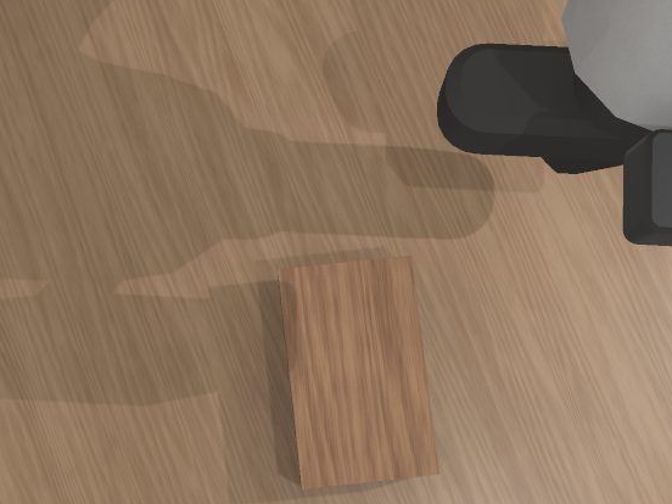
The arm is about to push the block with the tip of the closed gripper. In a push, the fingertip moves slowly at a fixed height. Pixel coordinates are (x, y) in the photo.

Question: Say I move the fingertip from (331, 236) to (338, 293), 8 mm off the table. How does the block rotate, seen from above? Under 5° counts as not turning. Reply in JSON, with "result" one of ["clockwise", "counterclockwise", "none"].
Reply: {"result": "none"}
